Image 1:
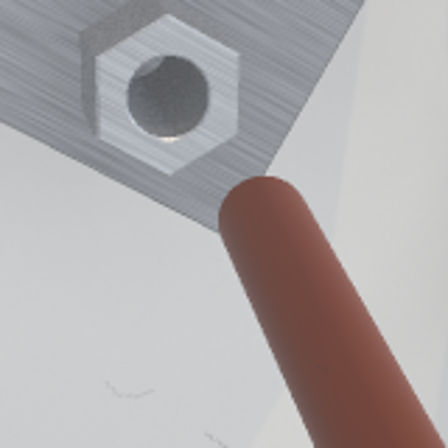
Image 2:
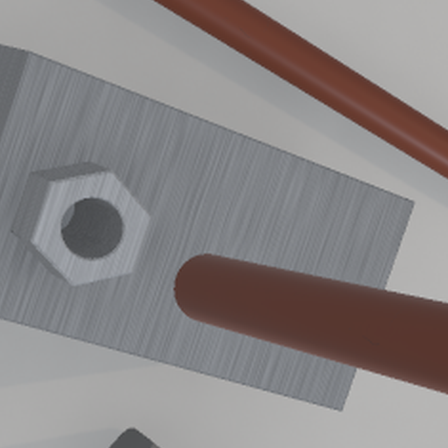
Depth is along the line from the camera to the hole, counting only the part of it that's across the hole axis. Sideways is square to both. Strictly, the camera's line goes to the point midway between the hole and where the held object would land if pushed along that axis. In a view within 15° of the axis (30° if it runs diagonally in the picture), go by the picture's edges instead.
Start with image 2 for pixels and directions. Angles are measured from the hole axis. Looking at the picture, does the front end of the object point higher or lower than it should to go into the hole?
lower
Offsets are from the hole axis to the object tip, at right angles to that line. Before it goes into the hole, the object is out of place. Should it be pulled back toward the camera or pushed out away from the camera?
Pulled back
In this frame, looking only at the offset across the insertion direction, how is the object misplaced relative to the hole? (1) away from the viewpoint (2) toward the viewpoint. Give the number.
1
